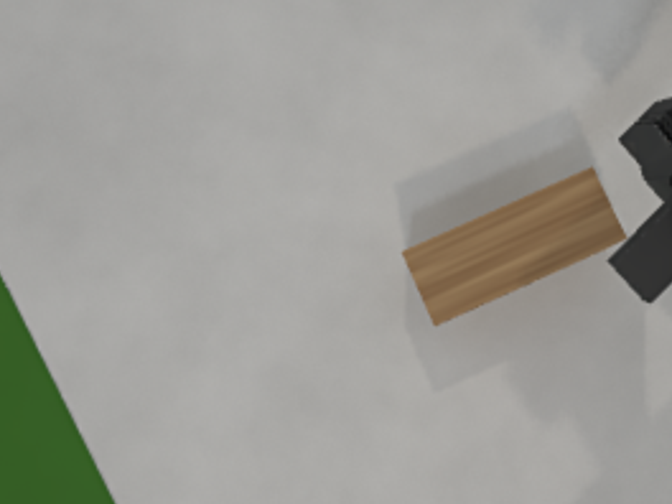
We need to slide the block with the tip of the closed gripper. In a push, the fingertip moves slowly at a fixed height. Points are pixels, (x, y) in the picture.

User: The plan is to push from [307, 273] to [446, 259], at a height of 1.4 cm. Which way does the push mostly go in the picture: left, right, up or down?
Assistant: right

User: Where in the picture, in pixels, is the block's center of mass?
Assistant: [509, 250]

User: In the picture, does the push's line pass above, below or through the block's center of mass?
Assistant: Through it

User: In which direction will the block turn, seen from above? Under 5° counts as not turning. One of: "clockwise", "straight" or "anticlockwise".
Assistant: straight
